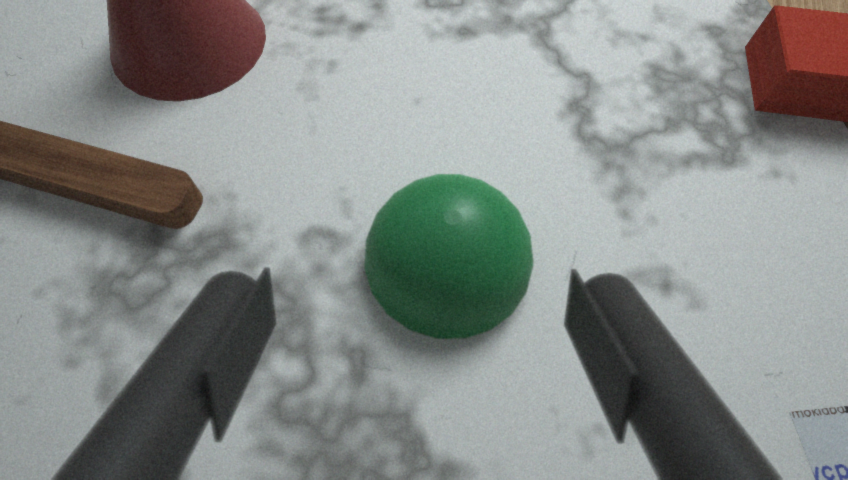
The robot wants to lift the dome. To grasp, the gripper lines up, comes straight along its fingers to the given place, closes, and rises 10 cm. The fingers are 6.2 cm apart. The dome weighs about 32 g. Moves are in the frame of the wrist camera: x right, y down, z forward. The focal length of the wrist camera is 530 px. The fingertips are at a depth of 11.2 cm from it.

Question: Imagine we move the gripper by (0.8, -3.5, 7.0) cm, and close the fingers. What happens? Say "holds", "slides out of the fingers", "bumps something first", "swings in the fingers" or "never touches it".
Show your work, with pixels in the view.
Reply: Open fingertips: (354, 170) and (535, 171)
Their height above the table: 1.9 cm
Way in: clear.
The fingers overlap it by 2.4 cm from their tips.
They meet a corner or a slope.
That's too steep for friction to hold.
Answer: slides out of the fingers

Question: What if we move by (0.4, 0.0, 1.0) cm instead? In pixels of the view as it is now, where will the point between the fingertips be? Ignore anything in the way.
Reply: (436, 291)

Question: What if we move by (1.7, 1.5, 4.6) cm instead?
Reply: (477, 329)
